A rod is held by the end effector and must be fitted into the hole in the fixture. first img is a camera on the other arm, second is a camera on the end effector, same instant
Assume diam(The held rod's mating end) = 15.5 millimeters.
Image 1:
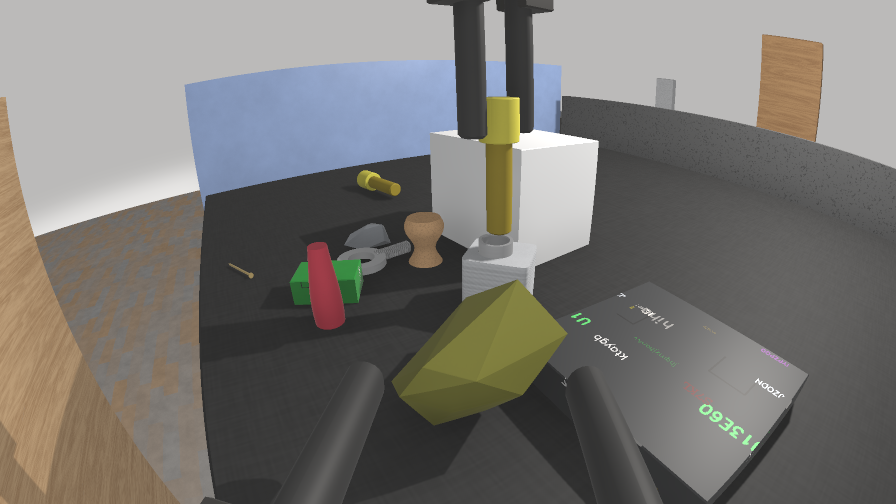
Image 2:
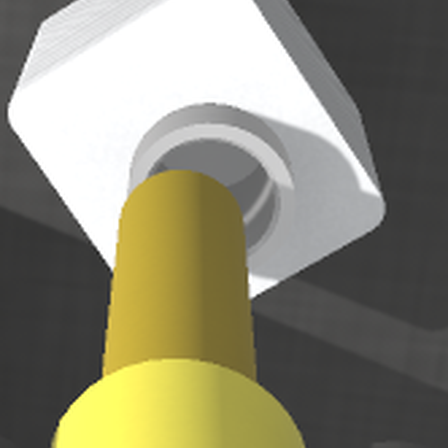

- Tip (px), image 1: (498, 231)
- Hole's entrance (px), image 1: (495, 239)
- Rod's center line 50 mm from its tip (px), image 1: (499, 150)
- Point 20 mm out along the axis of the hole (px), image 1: (496, 208)
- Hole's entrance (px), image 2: (210, 202)
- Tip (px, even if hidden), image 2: (181, 224)
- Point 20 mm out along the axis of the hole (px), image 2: (210, 270)
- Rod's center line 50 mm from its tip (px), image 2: (178, 442)
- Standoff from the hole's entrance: 0.0042 m
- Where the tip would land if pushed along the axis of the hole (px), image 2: (182, 211)
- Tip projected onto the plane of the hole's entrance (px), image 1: (498, 237)
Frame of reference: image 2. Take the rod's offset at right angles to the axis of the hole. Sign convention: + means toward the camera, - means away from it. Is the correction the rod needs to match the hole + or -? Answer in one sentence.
The correction is +.
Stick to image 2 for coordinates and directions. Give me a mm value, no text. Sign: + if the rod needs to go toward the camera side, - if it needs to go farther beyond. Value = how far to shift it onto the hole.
1.3
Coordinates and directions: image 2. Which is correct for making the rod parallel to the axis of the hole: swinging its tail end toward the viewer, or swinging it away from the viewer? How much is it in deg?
0°
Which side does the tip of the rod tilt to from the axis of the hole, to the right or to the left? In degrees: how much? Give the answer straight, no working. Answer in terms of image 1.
Right, 1°
